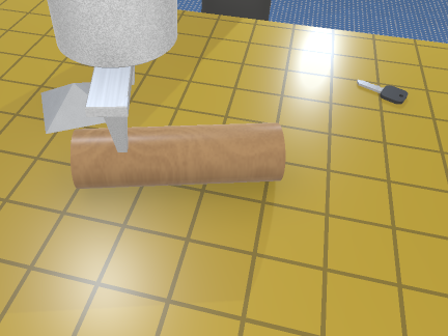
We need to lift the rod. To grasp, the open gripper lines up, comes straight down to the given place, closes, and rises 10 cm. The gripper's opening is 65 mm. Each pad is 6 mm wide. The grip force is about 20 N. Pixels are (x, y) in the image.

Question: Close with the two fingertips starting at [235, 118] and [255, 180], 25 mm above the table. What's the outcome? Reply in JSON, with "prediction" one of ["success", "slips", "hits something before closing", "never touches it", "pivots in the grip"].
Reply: {"prediction": "success"}
